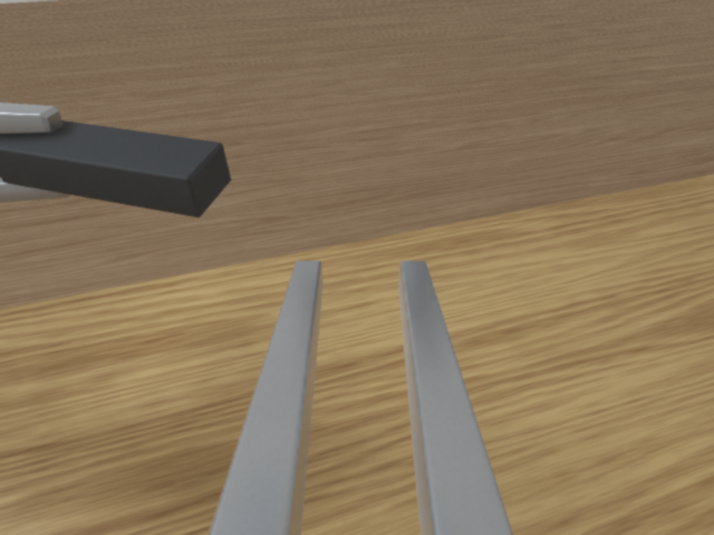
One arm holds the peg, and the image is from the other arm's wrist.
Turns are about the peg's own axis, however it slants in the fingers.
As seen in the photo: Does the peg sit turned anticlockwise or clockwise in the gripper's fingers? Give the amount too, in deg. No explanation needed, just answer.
anticlockwise, 10.7°
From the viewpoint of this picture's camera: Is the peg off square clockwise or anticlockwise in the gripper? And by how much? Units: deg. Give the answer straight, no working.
anticlockwise, 10.7°
